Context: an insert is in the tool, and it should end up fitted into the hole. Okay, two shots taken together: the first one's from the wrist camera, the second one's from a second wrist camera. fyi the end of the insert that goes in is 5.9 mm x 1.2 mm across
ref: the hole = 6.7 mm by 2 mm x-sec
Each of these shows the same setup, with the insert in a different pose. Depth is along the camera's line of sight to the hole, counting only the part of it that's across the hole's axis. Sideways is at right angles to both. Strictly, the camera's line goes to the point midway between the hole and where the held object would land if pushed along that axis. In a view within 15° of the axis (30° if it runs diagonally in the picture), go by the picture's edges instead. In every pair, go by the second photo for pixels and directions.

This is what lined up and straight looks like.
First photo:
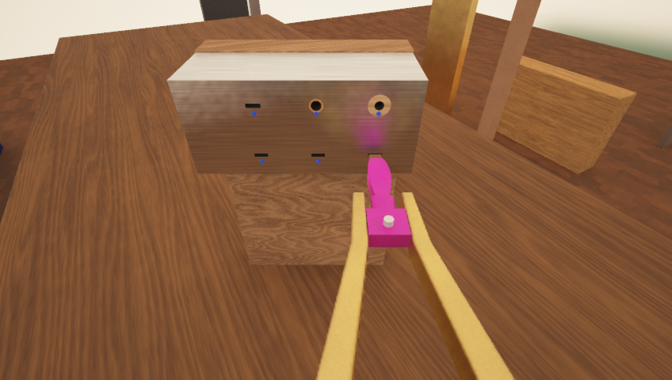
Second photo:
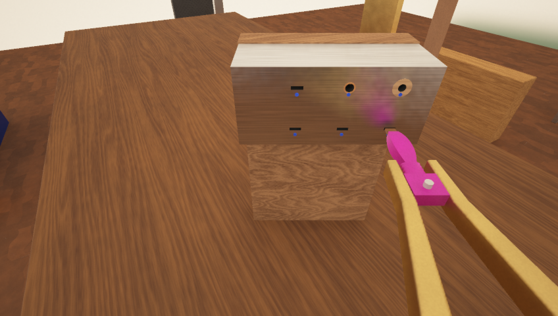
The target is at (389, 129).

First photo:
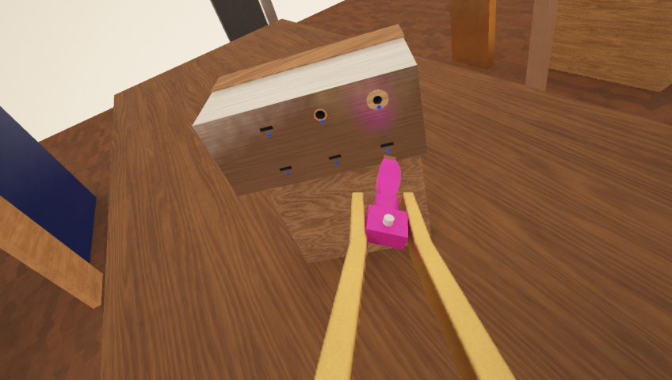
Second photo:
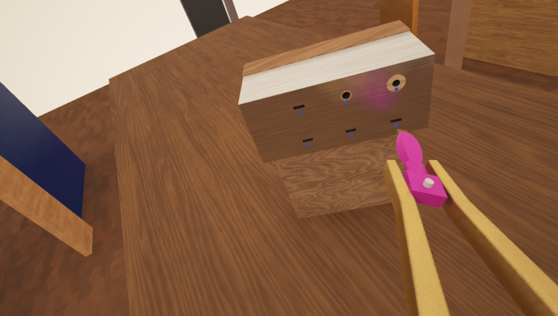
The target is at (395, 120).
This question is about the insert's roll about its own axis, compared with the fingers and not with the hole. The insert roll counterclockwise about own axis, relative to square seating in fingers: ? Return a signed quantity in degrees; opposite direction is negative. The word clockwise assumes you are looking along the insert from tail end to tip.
-8
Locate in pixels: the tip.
(401, 130)
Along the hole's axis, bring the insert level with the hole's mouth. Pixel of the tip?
(395, 120)

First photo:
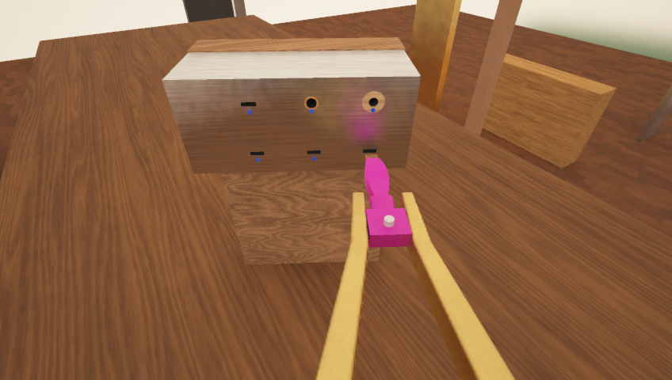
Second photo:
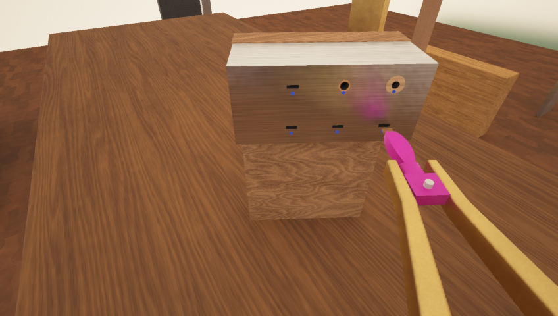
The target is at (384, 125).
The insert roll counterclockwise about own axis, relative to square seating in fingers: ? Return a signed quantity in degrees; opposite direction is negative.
0
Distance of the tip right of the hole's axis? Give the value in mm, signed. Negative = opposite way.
0
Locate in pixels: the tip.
(386, 129)
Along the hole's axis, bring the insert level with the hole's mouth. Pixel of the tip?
(384, 125)

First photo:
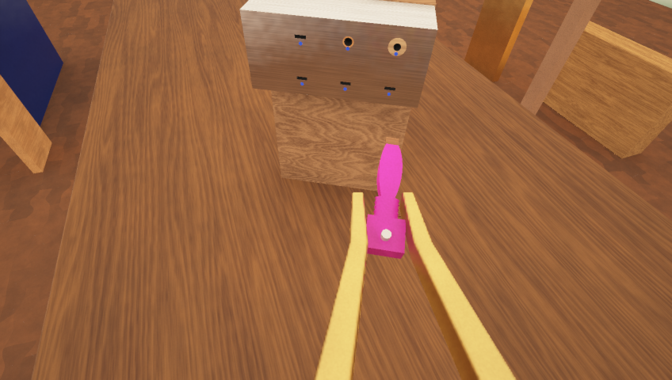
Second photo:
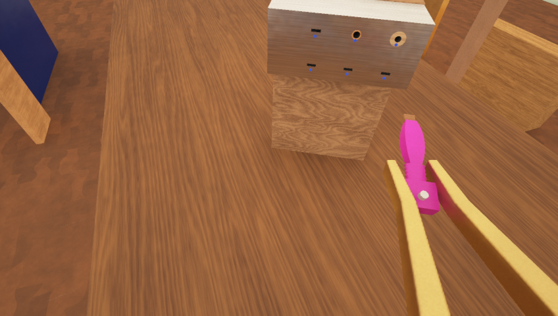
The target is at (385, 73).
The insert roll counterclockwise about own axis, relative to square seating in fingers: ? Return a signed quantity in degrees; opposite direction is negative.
-2
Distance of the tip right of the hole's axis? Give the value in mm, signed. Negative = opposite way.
8
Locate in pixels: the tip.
(408, 115)
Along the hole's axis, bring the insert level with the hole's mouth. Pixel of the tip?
(394, 59)

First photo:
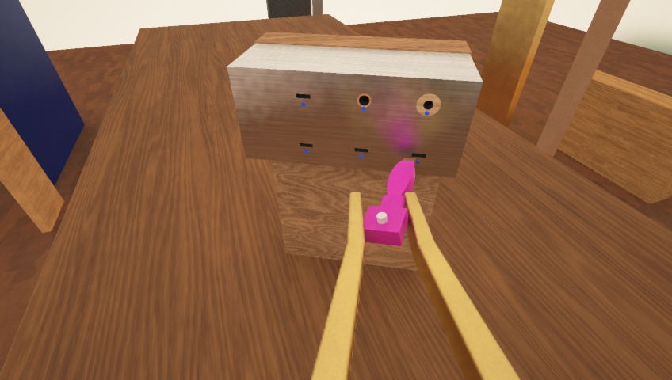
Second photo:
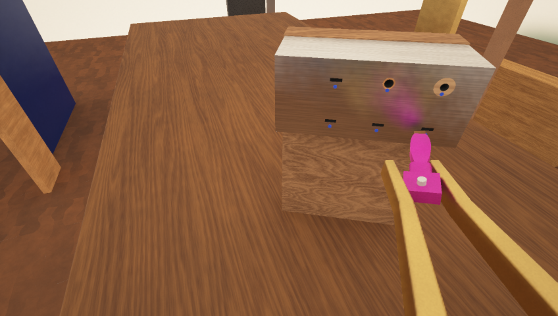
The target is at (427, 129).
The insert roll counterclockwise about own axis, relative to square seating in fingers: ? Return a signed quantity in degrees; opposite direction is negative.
13
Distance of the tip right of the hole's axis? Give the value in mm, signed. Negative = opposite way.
-4
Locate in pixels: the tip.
(419, 131)
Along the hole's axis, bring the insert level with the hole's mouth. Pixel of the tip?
(419, 131)
